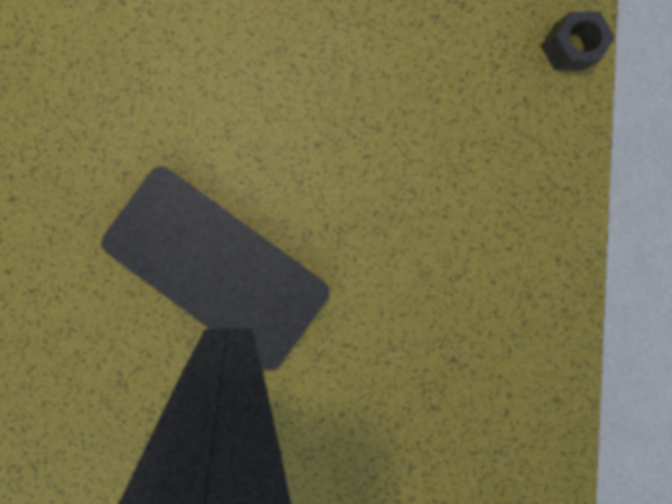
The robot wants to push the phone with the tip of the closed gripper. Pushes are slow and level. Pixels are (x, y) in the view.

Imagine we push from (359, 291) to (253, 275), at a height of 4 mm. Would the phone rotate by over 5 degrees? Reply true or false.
false
